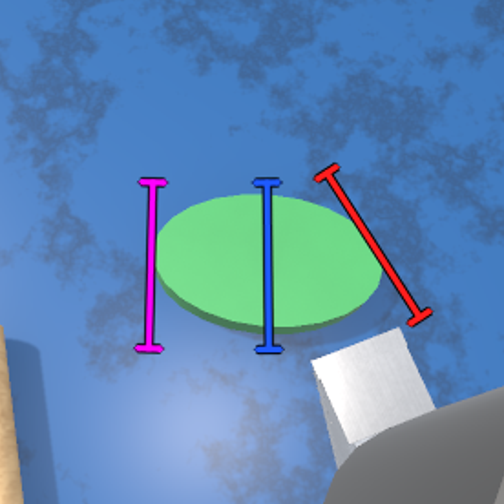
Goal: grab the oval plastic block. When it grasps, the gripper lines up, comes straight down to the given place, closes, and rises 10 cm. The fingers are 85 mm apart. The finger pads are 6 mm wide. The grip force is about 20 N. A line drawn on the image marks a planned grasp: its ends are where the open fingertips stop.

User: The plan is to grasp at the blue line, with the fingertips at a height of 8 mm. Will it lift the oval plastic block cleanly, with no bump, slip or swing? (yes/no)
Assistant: yes
